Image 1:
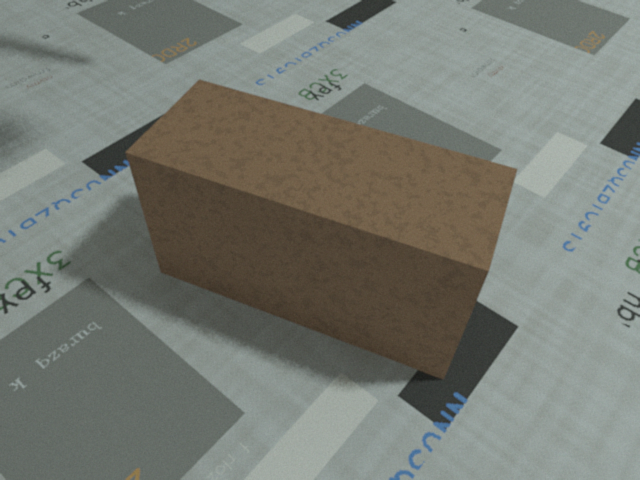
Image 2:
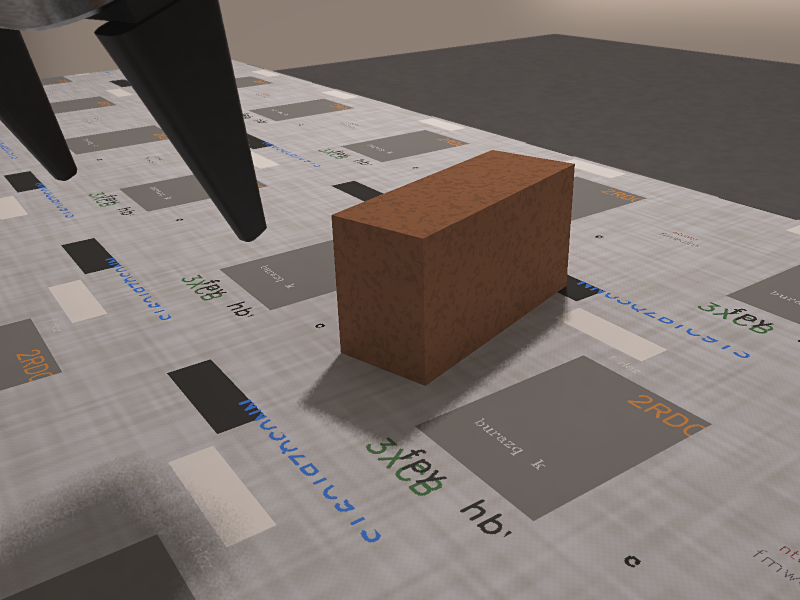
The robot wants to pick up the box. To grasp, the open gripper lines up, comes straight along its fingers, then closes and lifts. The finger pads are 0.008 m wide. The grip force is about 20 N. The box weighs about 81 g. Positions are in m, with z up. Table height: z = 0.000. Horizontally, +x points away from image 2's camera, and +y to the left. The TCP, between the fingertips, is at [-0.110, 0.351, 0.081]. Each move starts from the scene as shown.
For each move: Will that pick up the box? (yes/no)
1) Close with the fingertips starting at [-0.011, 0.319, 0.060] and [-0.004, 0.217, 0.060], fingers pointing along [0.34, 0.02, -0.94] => no
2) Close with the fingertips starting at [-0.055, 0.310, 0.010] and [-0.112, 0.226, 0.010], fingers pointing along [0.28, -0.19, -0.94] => yes
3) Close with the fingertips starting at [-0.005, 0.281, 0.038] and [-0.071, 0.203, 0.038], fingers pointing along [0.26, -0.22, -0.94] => yes
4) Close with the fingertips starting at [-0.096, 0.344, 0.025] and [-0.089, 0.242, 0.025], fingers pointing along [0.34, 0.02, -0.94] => no
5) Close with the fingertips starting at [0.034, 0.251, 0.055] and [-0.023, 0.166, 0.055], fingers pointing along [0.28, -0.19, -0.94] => yes
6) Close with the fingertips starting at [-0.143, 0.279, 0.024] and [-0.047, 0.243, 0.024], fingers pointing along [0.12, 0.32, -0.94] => no
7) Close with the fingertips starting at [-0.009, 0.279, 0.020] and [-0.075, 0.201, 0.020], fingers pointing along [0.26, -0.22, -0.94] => yes
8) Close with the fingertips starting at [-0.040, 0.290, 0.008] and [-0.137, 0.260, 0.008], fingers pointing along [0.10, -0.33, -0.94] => no
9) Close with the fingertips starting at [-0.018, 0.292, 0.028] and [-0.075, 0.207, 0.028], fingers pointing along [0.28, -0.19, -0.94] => yes
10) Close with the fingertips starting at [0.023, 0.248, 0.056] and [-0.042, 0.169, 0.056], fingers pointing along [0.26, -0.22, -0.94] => yes
